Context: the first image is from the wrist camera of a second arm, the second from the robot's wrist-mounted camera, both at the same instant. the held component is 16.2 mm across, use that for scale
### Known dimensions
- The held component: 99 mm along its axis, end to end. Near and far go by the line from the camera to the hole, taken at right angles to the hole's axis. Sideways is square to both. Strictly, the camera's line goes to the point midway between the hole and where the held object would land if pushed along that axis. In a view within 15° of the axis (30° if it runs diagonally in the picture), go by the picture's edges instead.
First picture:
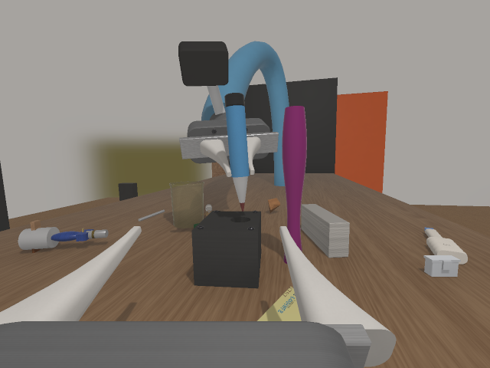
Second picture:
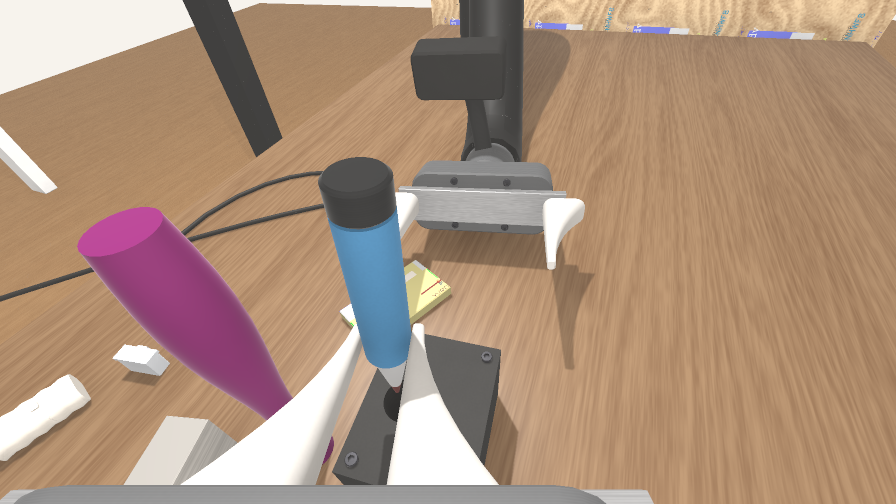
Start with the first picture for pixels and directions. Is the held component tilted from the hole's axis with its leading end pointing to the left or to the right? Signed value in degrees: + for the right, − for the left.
3
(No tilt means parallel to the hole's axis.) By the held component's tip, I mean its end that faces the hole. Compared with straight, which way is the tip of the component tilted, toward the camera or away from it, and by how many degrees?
Away from the camera, 2°
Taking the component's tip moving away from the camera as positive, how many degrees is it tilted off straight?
2°
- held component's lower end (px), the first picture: (242, 210)
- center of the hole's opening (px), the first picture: (240, 219)
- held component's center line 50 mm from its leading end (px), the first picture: (238, 154)
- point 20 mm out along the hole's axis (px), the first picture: (240, 197)
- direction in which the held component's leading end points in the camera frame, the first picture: [0.07, 0.99, 0.15]
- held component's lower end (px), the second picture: (397, 391)
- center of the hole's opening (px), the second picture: (405, 400)
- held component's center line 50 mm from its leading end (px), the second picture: (382, 312)
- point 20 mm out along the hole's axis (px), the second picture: (398, 377)
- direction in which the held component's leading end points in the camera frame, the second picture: [0.00, 0.73, 0.68]
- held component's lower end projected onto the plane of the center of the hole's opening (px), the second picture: (400, 399)
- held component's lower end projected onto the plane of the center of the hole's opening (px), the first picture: (242, 219)
